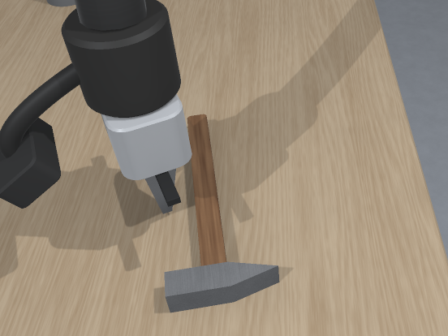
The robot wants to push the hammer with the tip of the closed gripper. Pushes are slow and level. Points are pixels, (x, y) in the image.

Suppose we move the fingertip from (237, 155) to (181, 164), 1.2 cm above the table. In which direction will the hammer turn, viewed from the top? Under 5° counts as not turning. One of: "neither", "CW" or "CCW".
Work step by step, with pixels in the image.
In the image, it goes mostly left.
The center of mass is at (211, 270).
The push's line passes above the center of mass.
Pushing left, above the center of mass, turns it counterclockwise.
Answer: CCW
